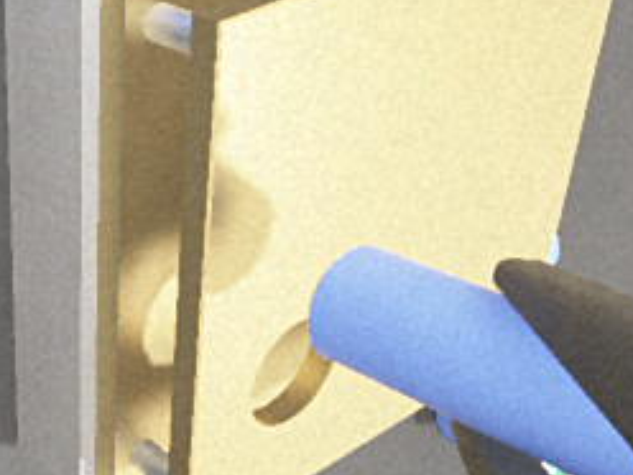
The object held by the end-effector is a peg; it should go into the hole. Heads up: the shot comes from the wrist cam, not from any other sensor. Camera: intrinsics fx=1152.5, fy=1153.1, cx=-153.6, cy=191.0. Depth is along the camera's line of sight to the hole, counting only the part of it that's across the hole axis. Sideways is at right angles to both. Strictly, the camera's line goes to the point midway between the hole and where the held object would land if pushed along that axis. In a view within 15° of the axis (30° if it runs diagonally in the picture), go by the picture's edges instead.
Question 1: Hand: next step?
Tilt the peg's tail end 4° toward the bottom of the picture and 3° further from the camera, pivoting on its leading end. Shift the peg 11 mm toward the bottom of the picture and 21 mm further from the camera. Then push it straight in.
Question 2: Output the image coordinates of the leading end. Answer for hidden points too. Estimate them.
(341, 298)
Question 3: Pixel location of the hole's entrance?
(294, 371)
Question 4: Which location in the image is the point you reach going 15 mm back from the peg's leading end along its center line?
(457, 347)
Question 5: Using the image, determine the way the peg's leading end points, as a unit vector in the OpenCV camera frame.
[-0.51, -0.29, 0.81]
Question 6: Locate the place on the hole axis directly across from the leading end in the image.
(366, 414)
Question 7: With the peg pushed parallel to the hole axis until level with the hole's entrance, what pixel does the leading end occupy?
(265, 258)
